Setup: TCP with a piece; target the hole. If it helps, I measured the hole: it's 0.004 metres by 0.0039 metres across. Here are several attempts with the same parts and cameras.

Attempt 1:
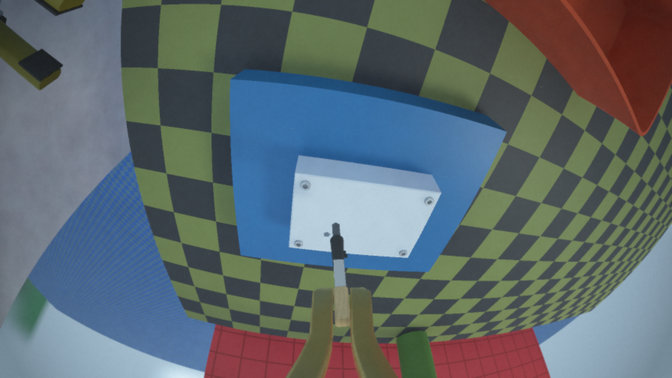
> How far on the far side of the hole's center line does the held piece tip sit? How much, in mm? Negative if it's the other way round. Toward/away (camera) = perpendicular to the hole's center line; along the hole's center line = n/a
-22
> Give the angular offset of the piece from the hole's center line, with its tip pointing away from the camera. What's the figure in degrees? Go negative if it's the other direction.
-1
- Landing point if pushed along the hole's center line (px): [335, 203]

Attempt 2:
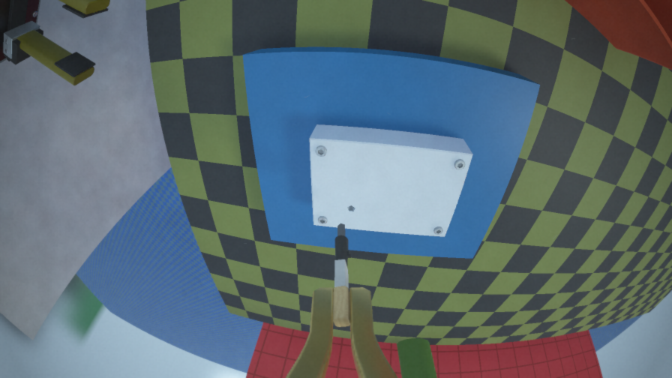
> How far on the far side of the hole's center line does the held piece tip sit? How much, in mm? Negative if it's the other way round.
-3
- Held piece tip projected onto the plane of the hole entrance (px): [345, 202]

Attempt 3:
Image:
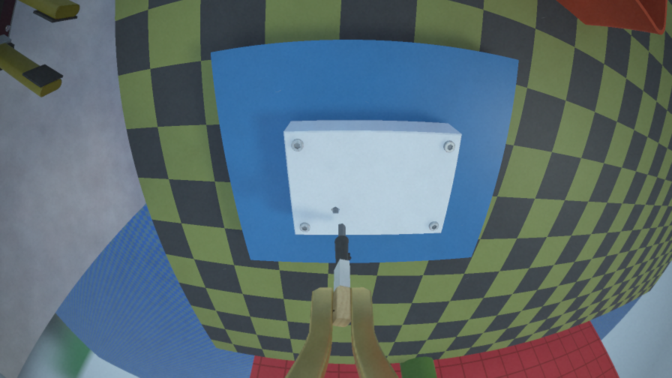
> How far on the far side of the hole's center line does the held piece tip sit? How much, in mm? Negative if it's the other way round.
5
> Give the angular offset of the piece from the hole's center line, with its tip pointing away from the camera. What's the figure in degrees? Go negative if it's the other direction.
-7
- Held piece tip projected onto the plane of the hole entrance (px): [341, 219]

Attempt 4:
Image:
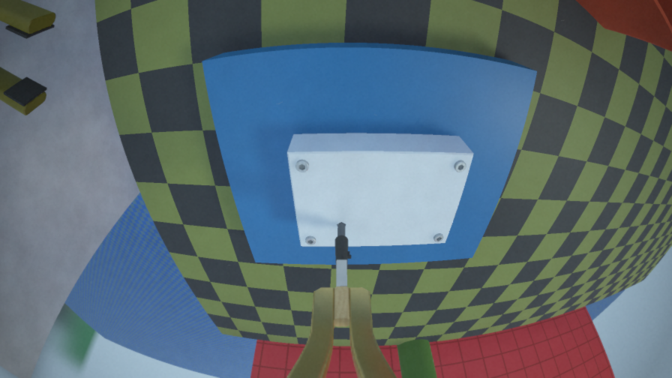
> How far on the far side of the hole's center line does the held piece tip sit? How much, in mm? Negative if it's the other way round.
0
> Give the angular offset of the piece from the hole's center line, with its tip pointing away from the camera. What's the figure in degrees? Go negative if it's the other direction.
0
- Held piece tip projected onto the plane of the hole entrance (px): [341, 225]
